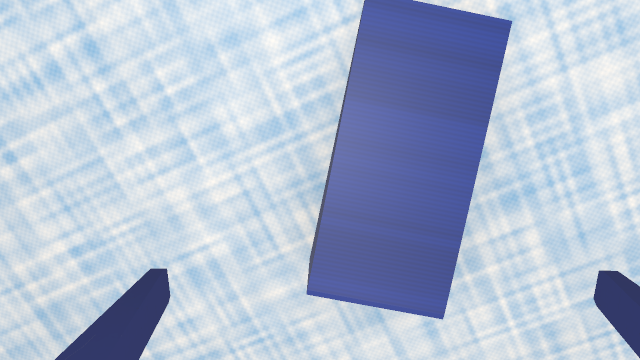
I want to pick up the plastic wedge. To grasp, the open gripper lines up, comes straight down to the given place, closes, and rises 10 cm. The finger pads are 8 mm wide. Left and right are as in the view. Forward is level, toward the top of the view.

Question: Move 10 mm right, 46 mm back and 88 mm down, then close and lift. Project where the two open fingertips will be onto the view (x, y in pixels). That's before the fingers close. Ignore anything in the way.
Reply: (269, 269) and (495, 270)

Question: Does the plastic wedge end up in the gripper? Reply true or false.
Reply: true

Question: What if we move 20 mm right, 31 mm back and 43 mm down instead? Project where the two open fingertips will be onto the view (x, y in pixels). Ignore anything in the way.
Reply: (283, 297) and (577, 298)

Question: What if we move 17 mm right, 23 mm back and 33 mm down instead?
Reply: (270, 292) and (586, 294)

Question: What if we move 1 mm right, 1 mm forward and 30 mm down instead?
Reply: (206, 220) and (545, 221)

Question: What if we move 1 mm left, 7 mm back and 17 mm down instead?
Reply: (188, 270) and (555, 272)
